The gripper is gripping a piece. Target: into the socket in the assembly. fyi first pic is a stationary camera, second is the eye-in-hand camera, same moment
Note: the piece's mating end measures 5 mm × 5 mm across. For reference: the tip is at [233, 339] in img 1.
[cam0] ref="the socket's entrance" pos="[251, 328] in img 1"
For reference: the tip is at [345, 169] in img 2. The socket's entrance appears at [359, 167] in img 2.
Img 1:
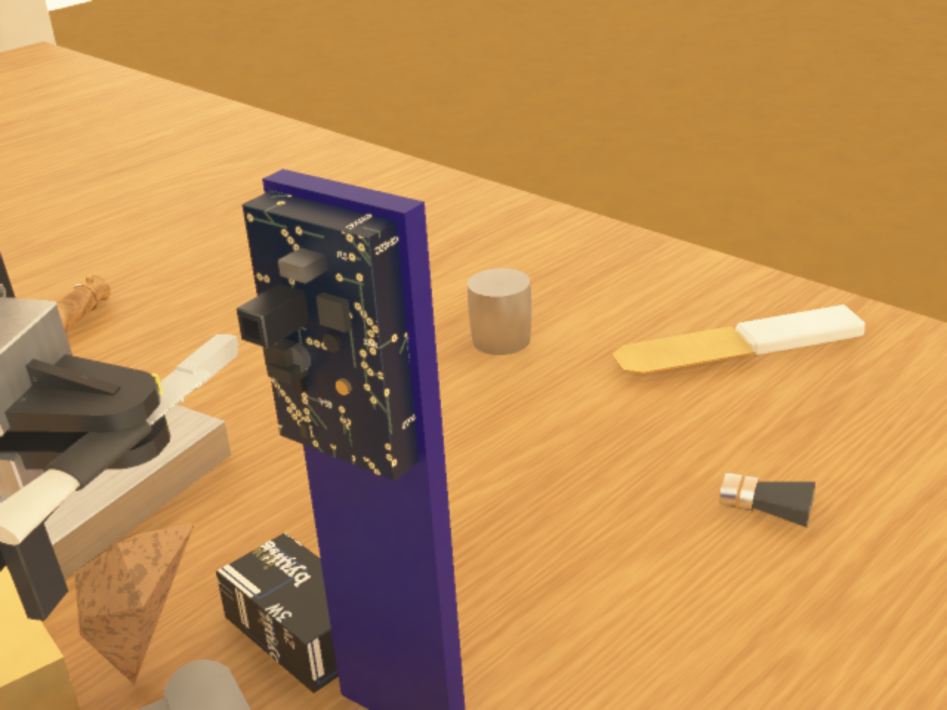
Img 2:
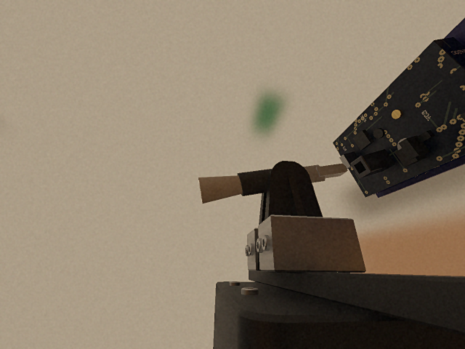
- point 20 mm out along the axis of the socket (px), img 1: [191, 364]
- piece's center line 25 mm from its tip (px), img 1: [165, 395]
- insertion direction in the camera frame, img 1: [0.58, -0.44, 0.68]
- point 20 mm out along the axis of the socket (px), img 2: [327, 177]
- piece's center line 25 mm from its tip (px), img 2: [302, 175]
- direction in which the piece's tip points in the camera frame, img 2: [0.97, -0.13, 0.22]
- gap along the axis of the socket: 8 mm
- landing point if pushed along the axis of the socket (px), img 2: [356, 165]
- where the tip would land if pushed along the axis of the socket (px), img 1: [255, 326]
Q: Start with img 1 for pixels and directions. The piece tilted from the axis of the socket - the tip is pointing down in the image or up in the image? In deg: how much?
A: 7° up
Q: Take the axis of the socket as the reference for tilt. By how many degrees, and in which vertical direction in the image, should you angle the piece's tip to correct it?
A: 7° down
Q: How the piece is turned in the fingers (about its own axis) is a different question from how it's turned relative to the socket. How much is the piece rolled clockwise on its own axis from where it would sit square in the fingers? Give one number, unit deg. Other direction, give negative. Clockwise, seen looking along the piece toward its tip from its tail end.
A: 0
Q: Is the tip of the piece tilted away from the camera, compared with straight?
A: Yes
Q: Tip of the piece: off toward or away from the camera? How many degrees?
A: Away, 3°
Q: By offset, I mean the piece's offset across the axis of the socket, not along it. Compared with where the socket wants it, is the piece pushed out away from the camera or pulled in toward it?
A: Pulled in
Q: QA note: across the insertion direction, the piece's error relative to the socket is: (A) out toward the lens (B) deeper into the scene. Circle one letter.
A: A
